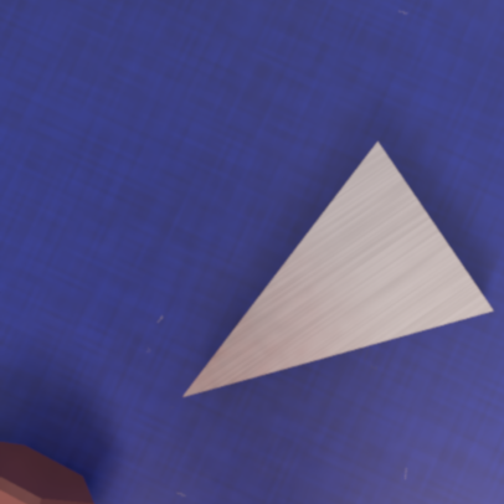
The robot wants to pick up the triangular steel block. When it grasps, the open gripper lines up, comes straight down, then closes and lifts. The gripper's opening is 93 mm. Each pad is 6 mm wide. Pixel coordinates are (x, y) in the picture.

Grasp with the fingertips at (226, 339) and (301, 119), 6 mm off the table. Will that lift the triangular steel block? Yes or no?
No
